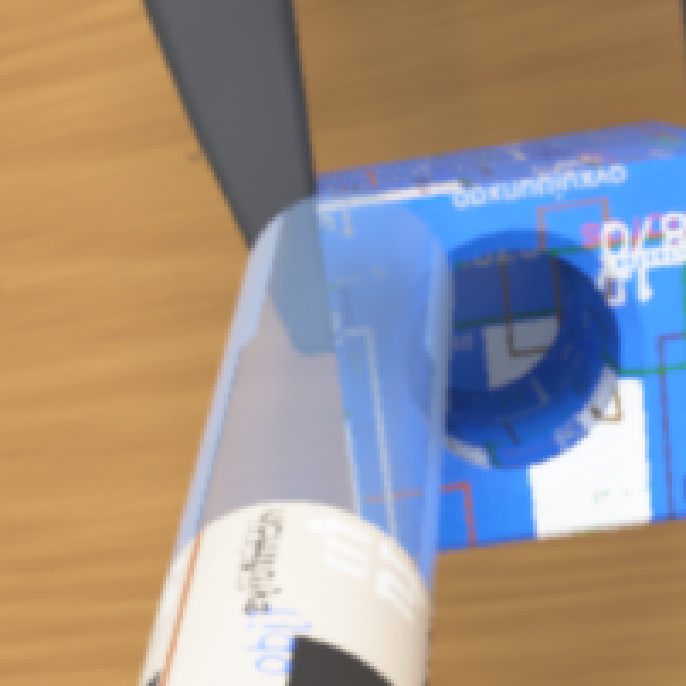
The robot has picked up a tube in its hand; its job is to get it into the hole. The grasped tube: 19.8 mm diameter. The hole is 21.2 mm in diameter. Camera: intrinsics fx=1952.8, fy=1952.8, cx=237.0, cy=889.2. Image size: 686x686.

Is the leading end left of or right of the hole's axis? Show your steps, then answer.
Leading end at (348, 289), hole at (515, 364)
Gap along the axis ≈ 3.1 mm
Pushed straight in, it lands at (348, 286)
Its miss has a component of 170.4 px left
Scale that way ≈ 10.34 px/mm
Offset = 170.4 / 10.34 = 16.5 mm
=> left

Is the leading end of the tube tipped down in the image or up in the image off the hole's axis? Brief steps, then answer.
Leading end at (348, 289)
50 mm back along its center line: (303, 574)
If it were straight, that would be at (359, 371)
The difference has a component of 210.5 px down in the image
At about 13.61 px/mm, that's 210.5 / 13.61 = 15.5 mm
Its tail end leans asin(15.5 / 50) = 18° that way, so its leading end points up in the image
=> up

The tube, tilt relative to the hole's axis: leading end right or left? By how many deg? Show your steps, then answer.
Leading end at (348, 289)
50 mm back along its center line: (303, 574)
If it were straight, that would be at (359, 371)
The difference has a component of 51.9 px left
At about 13.6 px/mm, that's 51.9 / 13.6 = 3.8 mm
Its tail end leans asin(3.8 / 50) = 4° that way, so its leading end points right
=> 4 deg right

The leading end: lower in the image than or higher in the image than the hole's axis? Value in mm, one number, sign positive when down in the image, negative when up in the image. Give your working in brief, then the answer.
Leading end at (348, 289), hole at (515, 364)
Gap along the axis ≈ 3.1 mm
Pushed straight in, it lands at (348, 286)
Its miss has a component of 78.1 px up in the image
Scale that way ≈ 10.66 px/mm
Offset = 78.1 / 10.66 = 7.3 mm
=> -7.3
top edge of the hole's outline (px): (521, 251)
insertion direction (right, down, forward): [0.04, -0.40, 0.92]
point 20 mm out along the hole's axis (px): (536, 399)
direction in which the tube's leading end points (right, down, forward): [0.11, -0.66, 0.74]
